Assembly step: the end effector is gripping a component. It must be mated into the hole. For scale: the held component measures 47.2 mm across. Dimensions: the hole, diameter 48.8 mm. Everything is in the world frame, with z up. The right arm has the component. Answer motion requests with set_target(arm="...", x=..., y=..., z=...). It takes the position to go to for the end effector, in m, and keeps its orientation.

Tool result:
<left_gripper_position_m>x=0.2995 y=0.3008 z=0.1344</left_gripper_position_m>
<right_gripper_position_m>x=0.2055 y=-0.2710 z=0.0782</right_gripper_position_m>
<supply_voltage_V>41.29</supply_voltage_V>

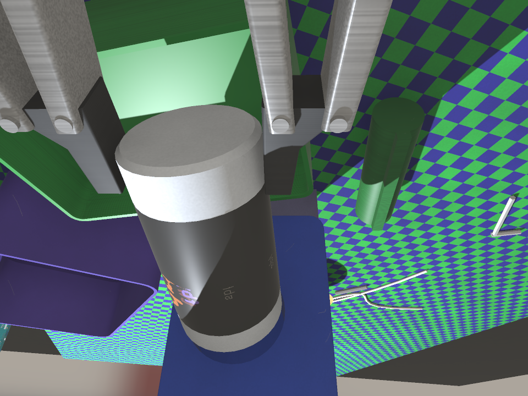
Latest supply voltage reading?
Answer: 41.29 V
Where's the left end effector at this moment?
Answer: x=0.2995 y=0.3008 z=0.1344
